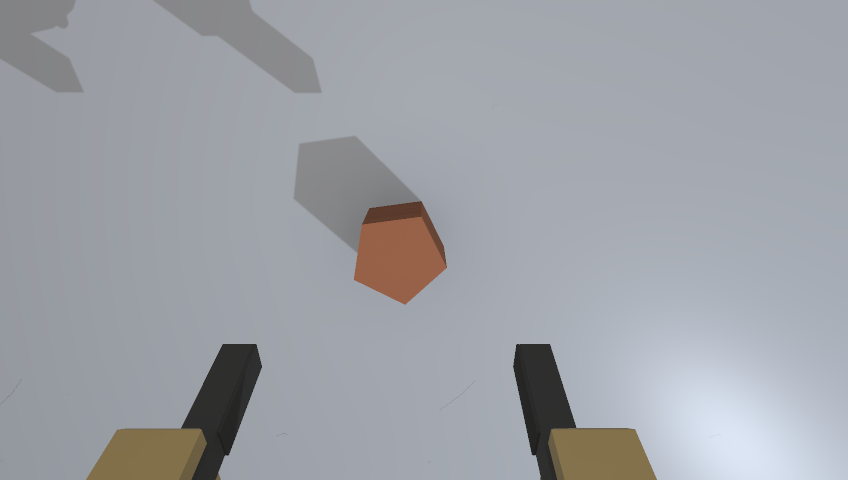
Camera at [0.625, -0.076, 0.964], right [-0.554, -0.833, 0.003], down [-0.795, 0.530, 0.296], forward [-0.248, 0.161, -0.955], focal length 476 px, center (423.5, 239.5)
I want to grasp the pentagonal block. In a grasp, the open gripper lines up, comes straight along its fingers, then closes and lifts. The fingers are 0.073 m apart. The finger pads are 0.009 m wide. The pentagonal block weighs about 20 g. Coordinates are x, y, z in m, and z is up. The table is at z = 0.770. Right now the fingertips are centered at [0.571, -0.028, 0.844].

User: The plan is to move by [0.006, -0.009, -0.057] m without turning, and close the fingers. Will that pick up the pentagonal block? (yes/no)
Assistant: yes

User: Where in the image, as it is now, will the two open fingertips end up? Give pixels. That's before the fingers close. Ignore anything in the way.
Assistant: [315, 258] and [500, 258]

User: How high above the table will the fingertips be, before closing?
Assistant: 0.017 m

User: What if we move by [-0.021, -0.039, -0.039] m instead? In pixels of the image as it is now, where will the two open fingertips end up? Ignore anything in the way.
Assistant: [416, 288] and [617, 288]

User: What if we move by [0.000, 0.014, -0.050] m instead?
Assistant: [274, 304] and [461, 304]

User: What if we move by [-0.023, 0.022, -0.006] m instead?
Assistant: [258, 430] and [488, 430]

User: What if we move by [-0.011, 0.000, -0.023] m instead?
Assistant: [303, 344] and [519, 344]
